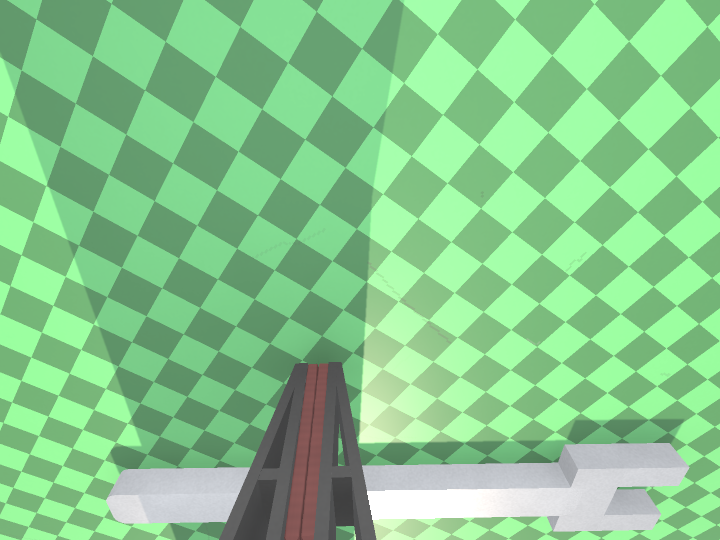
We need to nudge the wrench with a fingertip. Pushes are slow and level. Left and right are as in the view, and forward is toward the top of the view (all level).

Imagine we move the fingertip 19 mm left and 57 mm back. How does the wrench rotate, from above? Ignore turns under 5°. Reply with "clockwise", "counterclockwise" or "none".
counterclockwise
